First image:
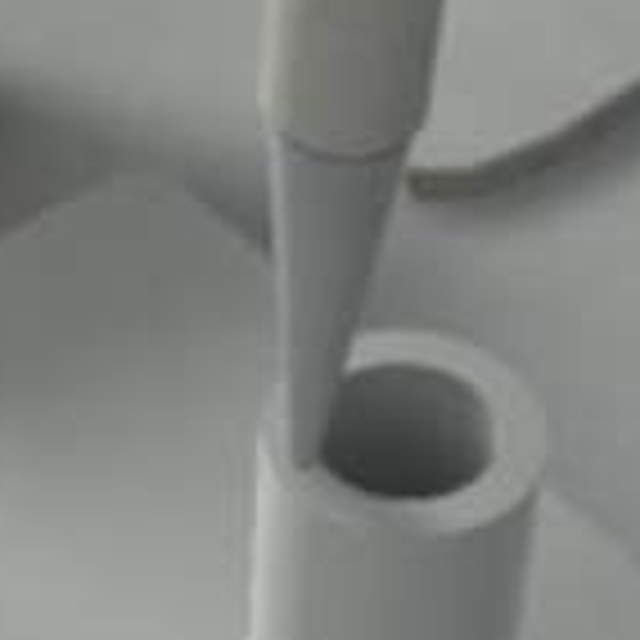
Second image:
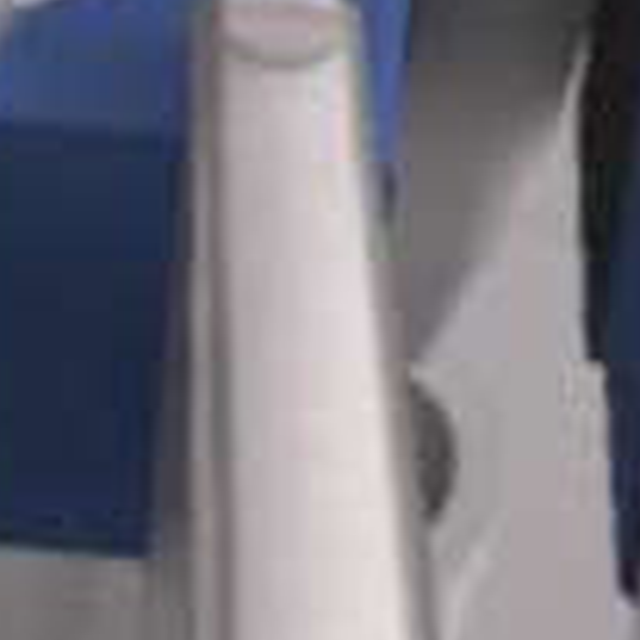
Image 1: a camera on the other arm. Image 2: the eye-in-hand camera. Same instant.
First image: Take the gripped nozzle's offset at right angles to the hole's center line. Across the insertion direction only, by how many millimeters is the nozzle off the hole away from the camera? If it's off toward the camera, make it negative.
-4.3 mm

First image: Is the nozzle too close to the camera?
Yes.

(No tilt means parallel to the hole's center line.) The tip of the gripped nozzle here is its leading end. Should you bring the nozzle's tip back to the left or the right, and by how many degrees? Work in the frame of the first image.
The right, 2°

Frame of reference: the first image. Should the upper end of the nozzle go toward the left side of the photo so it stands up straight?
Yes

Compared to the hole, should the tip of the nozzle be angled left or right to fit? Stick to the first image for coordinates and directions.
Right.

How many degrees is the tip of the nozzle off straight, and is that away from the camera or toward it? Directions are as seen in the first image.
2°, toward the camera

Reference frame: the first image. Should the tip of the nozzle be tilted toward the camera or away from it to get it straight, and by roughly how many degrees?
Away from the camera, 2°

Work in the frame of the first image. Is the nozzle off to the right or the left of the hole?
It's off to the left.

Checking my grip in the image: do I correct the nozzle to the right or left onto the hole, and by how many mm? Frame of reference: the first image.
Right, 6.8 mm

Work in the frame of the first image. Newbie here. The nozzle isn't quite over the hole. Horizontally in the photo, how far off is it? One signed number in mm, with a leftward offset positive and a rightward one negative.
+6.8 mm
